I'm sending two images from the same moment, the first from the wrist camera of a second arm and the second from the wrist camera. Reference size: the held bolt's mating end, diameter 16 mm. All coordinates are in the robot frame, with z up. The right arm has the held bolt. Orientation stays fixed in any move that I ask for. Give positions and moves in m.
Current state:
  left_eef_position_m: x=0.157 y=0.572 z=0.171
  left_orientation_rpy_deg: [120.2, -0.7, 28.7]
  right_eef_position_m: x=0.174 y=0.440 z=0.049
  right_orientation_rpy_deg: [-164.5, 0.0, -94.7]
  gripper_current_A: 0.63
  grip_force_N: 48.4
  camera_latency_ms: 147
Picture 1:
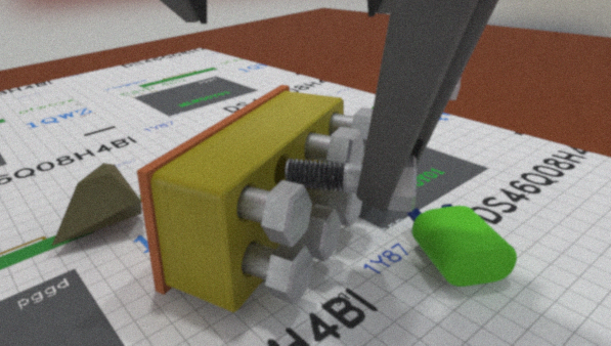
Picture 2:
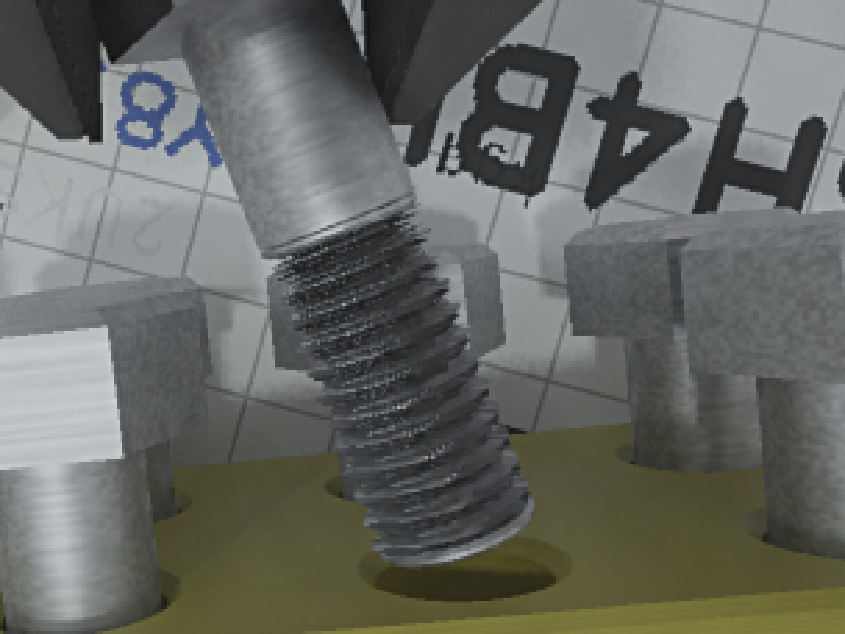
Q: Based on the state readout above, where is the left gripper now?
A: x=0.157 y=0.572 z=0.171
